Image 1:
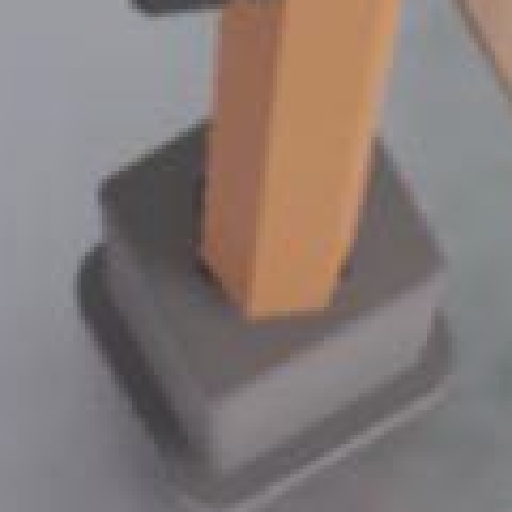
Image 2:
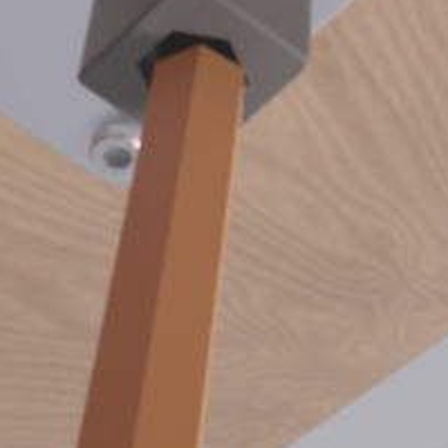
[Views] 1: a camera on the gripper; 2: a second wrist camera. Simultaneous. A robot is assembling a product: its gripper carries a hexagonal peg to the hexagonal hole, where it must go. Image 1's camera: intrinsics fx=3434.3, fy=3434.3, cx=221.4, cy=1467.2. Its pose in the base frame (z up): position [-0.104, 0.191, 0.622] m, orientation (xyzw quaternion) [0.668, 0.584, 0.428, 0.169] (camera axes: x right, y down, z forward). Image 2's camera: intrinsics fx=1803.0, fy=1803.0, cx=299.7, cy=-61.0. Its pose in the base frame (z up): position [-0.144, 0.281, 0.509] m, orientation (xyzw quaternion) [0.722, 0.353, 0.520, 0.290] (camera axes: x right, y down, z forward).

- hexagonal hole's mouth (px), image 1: [273, 228]
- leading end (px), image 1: [276, 246]
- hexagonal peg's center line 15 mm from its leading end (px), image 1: [291, 140]
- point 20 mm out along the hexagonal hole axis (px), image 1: [281, 126]
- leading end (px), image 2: [198, 87]
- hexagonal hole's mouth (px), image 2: [192, 73]
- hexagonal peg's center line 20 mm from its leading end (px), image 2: [174, 238]
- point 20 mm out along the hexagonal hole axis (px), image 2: [171, 247]
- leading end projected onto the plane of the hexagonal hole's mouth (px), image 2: [199, 83]
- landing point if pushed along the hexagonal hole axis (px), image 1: [276, 249]

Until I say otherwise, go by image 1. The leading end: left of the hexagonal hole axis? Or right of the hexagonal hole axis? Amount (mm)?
0.2 mm right

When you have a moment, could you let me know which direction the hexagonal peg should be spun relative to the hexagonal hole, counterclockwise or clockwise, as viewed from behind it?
Counterclockwise

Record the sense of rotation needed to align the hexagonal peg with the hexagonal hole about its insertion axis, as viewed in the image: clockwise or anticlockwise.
anticlockwise

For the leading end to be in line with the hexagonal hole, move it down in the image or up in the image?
up

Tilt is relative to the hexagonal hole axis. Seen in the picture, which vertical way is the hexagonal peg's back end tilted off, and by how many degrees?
Up, 6.1°

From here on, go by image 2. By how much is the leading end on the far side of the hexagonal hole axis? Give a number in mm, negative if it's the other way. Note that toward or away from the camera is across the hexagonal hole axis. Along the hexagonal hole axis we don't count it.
0.9

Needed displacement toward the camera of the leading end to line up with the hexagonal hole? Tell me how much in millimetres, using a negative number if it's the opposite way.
0.9
